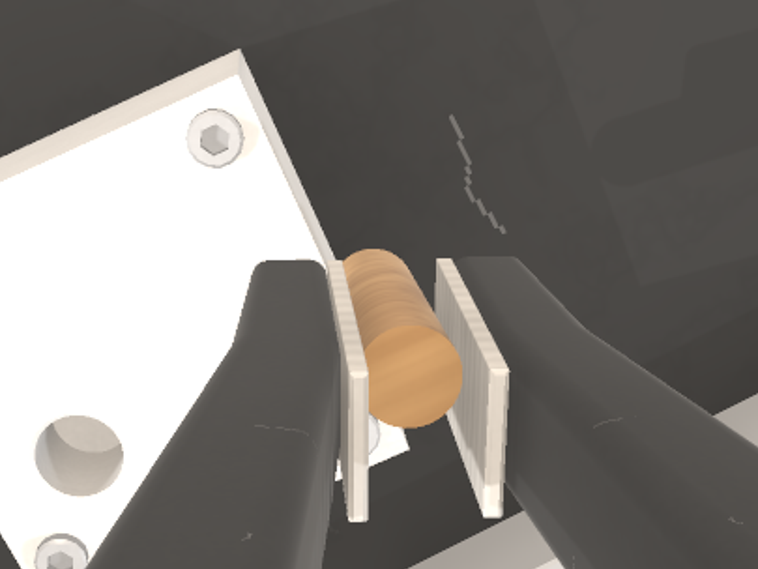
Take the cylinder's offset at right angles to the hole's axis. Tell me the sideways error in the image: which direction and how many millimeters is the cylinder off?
Right, 35.2 mm
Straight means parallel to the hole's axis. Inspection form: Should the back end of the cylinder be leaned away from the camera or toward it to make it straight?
The back end should be leaned 3° away from the camera.
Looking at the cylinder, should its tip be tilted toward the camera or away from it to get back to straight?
toward
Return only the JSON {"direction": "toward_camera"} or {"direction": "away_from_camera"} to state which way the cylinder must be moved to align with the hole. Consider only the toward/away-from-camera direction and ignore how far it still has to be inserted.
{"direction": "away_from_camera"}
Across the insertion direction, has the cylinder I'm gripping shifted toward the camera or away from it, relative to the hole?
It has shifted toward the camera.
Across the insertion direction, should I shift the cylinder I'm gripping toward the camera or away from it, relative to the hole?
I should shift it away from the camera.
